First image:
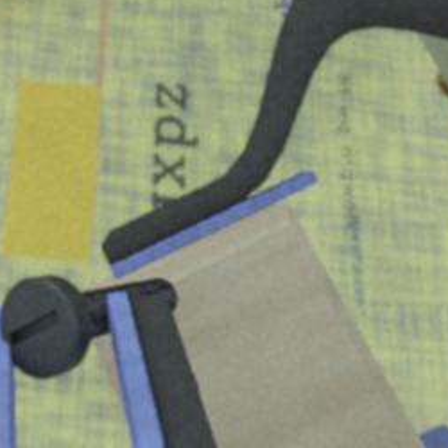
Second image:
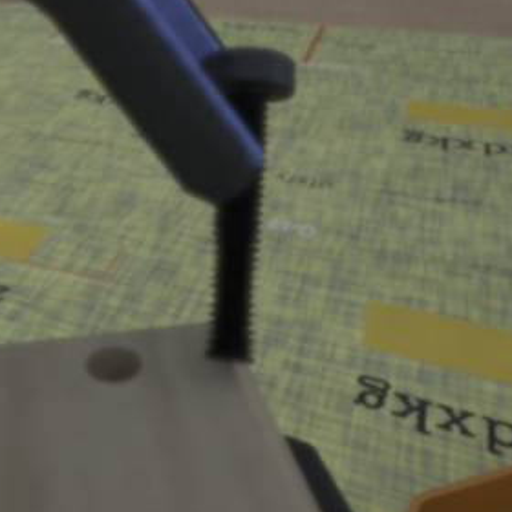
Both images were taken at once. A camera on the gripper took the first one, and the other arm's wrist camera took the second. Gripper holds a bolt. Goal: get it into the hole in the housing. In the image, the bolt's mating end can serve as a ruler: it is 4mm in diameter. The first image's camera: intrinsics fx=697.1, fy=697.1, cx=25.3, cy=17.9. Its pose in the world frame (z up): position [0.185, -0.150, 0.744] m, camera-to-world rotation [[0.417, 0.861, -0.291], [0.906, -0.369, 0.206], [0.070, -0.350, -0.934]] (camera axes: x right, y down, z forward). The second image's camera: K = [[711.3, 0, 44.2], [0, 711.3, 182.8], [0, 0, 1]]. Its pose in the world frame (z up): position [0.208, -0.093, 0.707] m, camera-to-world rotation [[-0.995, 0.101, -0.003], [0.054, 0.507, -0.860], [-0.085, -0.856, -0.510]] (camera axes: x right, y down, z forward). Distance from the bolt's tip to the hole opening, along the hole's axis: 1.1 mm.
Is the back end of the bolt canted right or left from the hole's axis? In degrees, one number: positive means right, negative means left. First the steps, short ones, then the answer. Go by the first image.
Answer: Tip at (161, 296)
20 mm back along its center line: (59, 321)
If it were straight, that would be at (200, 319)
The difference has a component of 136.5 px left
At about 12.43 px/mm, that's 136.5 / 12.43 = 11.0 mm
Its back end leans asin(11.0 / 20) = 33° that way, so its tip points right
Final answer: -33
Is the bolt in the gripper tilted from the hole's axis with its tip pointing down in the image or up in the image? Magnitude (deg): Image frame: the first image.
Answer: Up, 2°
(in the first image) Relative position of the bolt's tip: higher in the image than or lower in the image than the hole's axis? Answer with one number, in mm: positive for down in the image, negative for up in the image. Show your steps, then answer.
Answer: Tip at (161, 296), hole at (177, 387)
Gap along the axis ≈ 1.1 mm
Pushed straight in, it lands at (159, 295)
Its miss has a component of 91.9 px up in the image
Scale that way ≈ 10.36 px/mm
Offset = 91.9 / 10.36 = 8.9 mm
Final answer: -8.9
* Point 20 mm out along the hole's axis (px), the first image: (222, 443)
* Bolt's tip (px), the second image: (229, 360)
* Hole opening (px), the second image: (113, 364)
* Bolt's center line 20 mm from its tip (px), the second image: (243, 105)
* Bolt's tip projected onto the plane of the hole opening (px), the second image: (228, 372)
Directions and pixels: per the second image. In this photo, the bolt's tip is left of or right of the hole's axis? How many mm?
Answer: Right, 8.9 mm
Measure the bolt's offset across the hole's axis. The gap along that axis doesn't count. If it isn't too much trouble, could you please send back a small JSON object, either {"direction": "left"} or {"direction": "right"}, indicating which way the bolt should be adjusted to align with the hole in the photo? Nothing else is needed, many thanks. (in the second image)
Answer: {"direction": "left"}
